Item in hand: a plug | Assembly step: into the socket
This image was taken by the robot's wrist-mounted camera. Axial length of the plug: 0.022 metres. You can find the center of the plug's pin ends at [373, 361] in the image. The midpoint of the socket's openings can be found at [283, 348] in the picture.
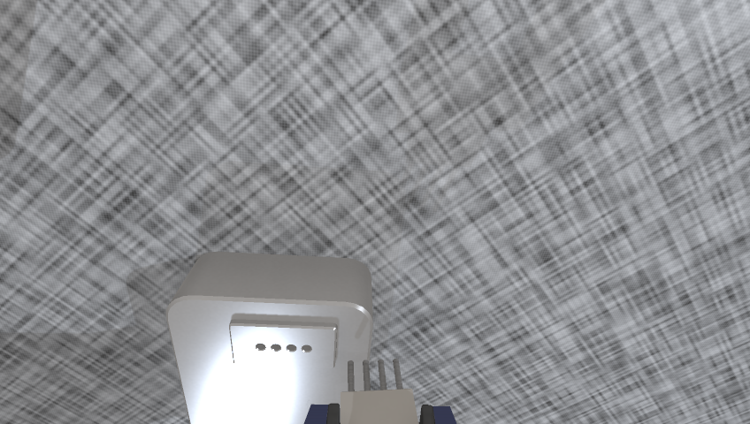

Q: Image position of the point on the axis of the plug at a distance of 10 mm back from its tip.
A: [376, 400]
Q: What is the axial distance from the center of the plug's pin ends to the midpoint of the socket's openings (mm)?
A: 1.5 mm
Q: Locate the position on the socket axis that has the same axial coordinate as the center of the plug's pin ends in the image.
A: [282, 353]
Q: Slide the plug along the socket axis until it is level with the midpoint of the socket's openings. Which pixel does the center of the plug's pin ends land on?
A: [373, 356]
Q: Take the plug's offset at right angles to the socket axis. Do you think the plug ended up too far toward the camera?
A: No
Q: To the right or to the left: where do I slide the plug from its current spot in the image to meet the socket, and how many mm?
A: To the left, 20.8 mm
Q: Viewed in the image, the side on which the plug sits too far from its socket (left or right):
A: Right
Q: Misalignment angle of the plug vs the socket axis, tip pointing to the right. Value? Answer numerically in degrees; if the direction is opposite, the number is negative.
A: -3
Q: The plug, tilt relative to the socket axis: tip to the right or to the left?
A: left
